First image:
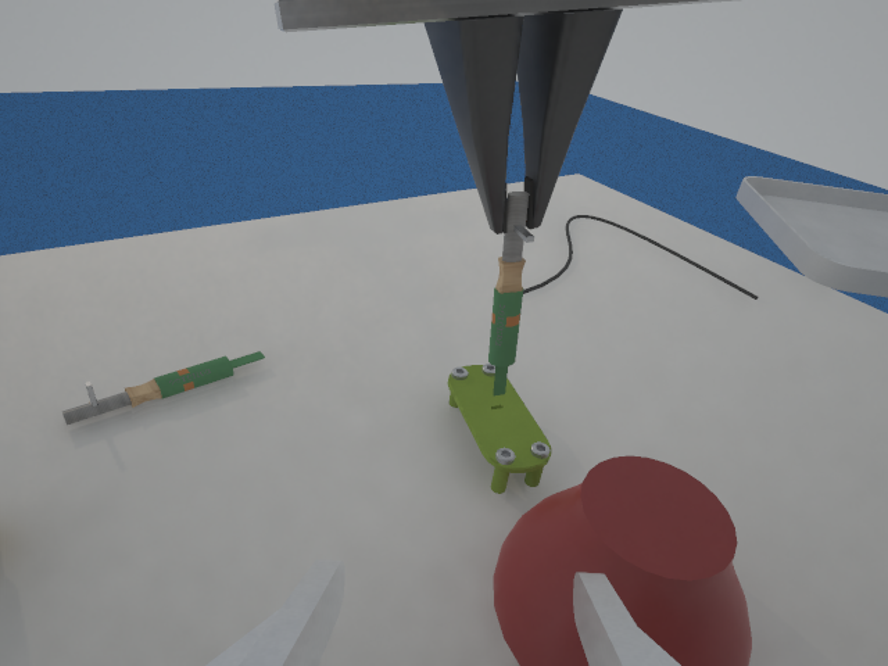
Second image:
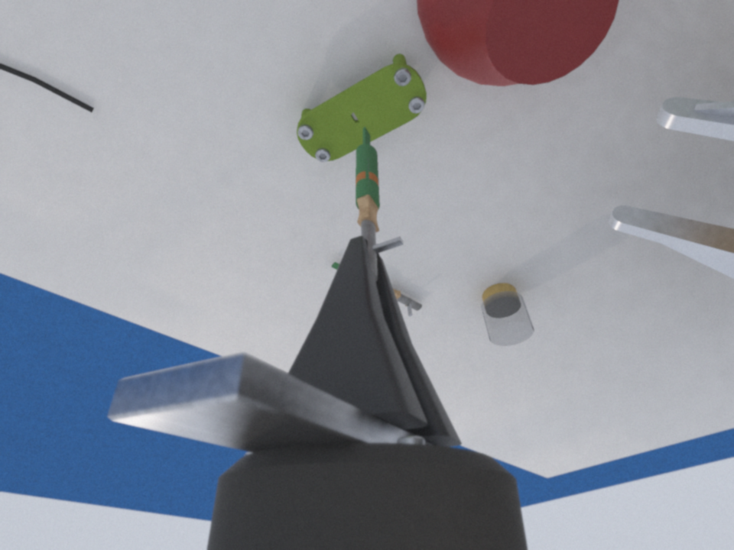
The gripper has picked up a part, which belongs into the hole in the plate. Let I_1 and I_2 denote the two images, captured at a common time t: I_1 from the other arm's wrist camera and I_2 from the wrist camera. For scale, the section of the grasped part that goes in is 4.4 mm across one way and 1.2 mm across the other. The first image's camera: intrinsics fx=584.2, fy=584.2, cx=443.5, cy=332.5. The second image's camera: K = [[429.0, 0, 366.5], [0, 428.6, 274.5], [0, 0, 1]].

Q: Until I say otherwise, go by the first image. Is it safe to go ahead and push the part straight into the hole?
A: Not yet. Tilt the part's back end 4° to the right, pivoting on its tip. Move the part 4.1 mm away from the viewer. Then guide it straight in.
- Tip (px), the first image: (498, 394)
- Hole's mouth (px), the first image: (496, 407)
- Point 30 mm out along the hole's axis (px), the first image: (511, 335)
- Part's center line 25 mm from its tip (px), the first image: (504, 330)
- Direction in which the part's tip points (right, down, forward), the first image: [-0.03, 0.85, 0.52]
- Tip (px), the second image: (366, 131)
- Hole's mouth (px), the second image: (354, 118)
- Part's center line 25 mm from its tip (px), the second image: (367, 174)
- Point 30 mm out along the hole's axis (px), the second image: (356, 162)
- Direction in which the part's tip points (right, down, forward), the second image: [-0.02, -0.80, 0.60]
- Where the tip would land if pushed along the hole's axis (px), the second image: (365, 119)
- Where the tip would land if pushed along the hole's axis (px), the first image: (494, 414)
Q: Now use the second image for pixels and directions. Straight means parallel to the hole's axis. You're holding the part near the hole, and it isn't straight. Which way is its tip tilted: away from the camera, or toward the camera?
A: toward
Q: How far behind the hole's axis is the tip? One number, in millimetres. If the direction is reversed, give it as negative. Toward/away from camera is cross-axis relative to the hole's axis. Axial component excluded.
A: 0.6
